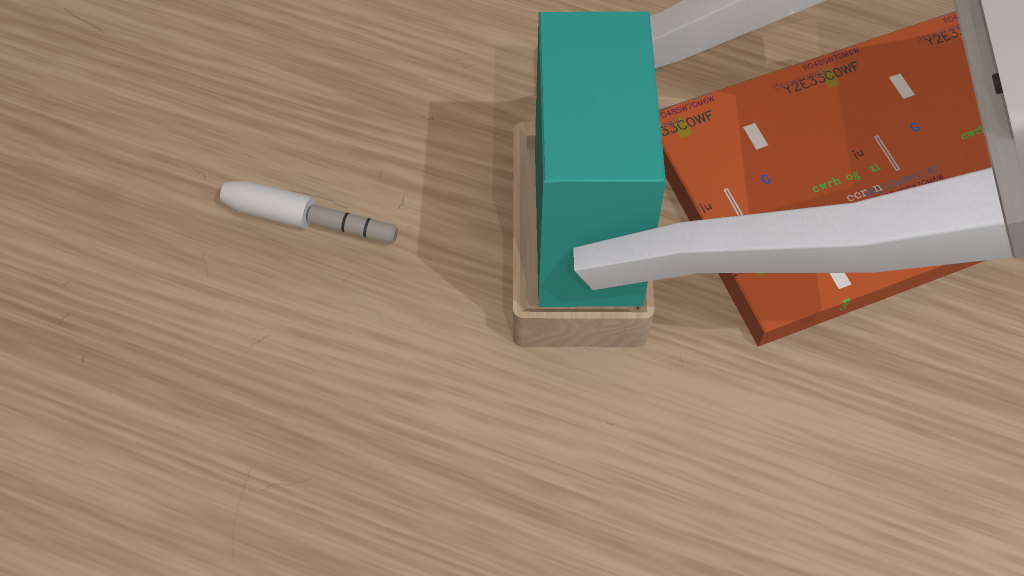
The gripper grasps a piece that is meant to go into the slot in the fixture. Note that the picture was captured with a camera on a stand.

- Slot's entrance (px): (581, 215)
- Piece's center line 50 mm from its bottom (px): (596, 117)
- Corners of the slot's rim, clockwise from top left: (526, 132), (631, 132), (640, 306), (526, 305)
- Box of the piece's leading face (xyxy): [536, 150, 641, 306]
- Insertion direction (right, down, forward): [-0.01, 0.46, 0.89]
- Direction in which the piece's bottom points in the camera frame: [0.00, 0.54, 0.84]
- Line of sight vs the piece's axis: 36°
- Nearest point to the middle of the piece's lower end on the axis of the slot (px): (581, 209)
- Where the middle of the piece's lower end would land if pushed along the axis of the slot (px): (585, 231)
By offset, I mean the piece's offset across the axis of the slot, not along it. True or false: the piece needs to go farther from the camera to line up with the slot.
True
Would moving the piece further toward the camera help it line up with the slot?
No
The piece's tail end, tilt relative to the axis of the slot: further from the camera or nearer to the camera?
Further
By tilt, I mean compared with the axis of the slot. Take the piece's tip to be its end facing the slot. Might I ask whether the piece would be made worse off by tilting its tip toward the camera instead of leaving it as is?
Yes
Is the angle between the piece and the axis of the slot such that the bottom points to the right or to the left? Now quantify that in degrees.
Right, 1°
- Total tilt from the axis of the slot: 5°
